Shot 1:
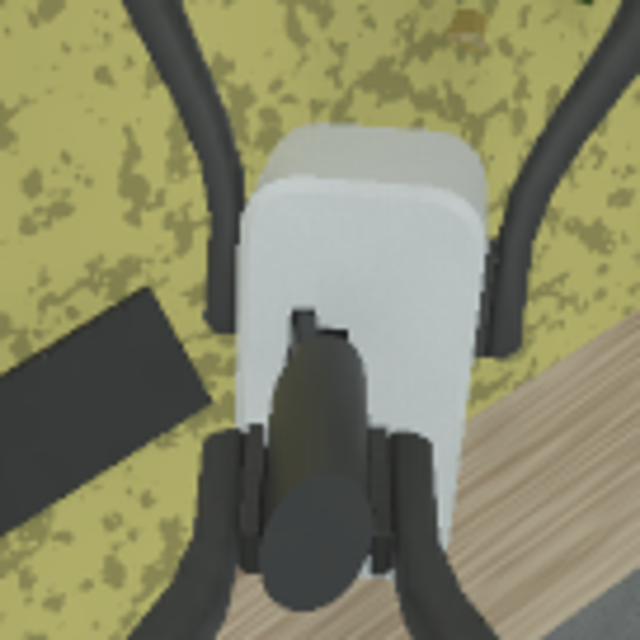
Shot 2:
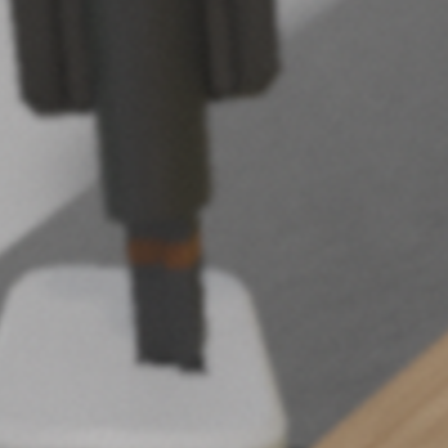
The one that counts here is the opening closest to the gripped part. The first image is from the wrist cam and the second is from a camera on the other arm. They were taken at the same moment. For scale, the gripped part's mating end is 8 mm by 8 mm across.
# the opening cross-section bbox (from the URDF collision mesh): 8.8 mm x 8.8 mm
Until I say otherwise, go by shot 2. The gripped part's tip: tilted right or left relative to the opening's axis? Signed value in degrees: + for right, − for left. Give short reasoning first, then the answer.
Tip at (170,357)
30 mm back along its center line: (150,99)
If it were straight, that would be at (179,99)
The difference has a component of 29.7 px left
At about 9.02 px/mm, that's 29.7 / 9.02 = 3.3 mm
Its tail end leans asin(3.3 / 30) = 6° that way, so its tip points right
Final answer: 6
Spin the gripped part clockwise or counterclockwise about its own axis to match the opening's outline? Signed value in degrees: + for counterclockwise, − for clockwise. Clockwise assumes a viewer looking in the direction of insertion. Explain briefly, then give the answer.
Across its tip, its midline runs from (142,358) to (199,357)
Matched to the opening, that would run from (141,360) to (200,354)
So it's rolled about 13° clockwise
Final answer: 13
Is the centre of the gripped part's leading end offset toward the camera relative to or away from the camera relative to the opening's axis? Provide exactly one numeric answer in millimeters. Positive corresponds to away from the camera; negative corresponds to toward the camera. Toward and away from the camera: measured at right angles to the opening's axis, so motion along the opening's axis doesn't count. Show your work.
Shot 2: tip at (170,357), opening at (170,362)
Shot 1: tip at (318,338), opening at (319,337)
Let g be the gap along the axis, d the offset away from shot 2's camera, and s the offset to the right in shot 2
s ≈ 0.0 mm
In shot 2 it looks 0.5 mm out along the axis: 0.94 g + 0.34 d = 0.5
In shot 1 it looks 0.2 mm out along the axis: 0.43 g + 0.89 d + 0.14 s = 0.2
Solving: g = 0.5 mm, d = 0.0 mm
Final answer: 0.0
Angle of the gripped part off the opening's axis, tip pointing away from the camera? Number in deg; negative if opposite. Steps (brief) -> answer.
If it were straight, the gripped part would be seen about 70° from end-on
It's seen about 73° from end-on
Its tail end leans 73 - 70 = 3° away from the camera, so its tip points toward the camera
Final answer: -3
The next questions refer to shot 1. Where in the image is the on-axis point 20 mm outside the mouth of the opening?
(302,399)
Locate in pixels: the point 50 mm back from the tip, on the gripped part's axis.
(315,541)
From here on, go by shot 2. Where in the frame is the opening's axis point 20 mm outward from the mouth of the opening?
(176,196)
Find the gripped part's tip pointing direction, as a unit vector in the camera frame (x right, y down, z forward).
[0.09, 0.91, 0.40]
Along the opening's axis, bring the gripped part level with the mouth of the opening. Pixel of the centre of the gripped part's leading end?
(170,362)
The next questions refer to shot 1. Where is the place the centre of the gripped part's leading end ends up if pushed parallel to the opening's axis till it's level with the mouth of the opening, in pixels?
(318,336)
